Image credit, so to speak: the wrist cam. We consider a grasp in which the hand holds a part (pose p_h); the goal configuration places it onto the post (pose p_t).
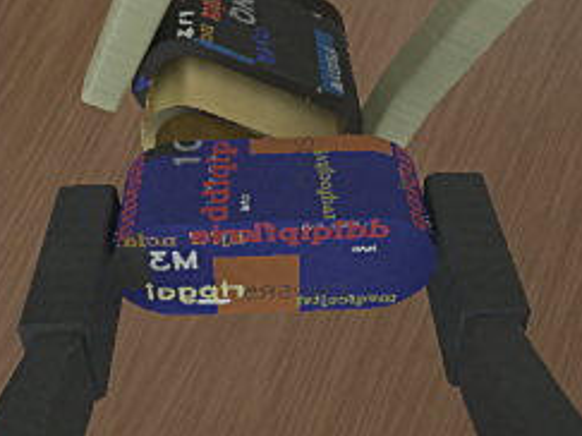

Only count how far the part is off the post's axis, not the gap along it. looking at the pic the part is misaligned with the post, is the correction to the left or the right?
to the left
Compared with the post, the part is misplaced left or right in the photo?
Right
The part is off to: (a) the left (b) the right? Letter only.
b
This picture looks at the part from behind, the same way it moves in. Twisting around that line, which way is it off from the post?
Counterclockwise.
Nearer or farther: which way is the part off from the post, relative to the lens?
Nearer
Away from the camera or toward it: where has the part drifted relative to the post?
Toward it
